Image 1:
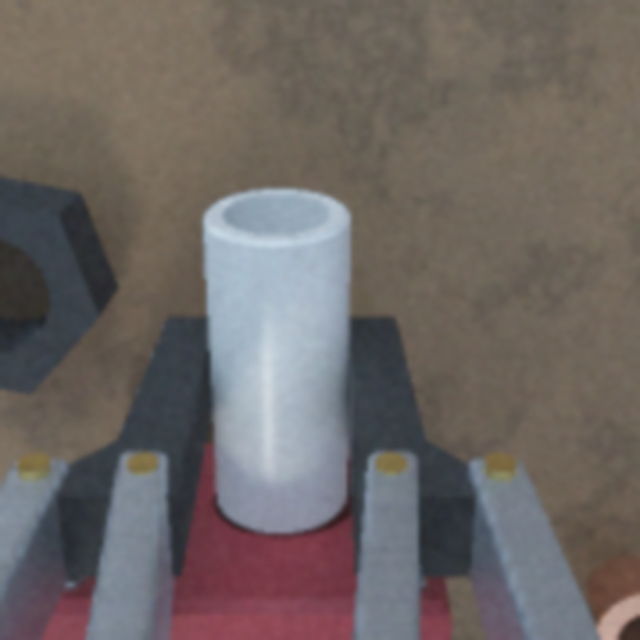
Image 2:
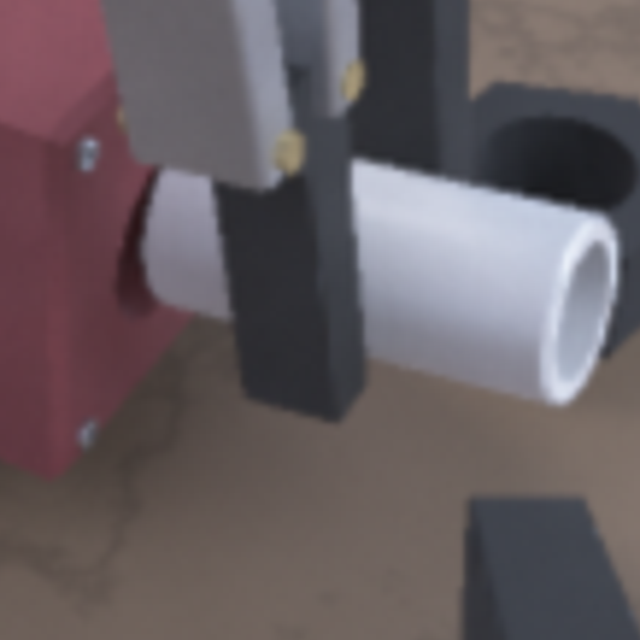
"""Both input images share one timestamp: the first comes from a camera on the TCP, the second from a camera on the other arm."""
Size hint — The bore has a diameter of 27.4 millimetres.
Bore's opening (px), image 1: [284, 498]
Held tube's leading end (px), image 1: [282, 490]
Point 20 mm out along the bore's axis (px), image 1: [284, 401]
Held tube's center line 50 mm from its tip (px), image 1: [277, 245]
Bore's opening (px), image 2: [166, 226]
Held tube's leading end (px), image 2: [190, 216]
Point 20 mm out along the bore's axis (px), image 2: [298, 276]
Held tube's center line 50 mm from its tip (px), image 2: [540, 301]
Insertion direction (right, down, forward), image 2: [-0.88, -0.34, 0.34]
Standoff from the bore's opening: 3 mm
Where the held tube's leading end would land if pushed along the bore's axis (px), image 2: [168, 208]
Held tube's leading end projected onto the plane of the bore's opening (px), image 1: [282, 506]

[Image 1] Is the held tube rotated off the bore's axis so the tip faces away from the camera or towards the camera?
Away

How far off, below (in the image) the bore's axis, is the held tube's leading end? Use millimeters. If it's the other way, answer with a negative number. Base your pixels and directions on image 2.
-2
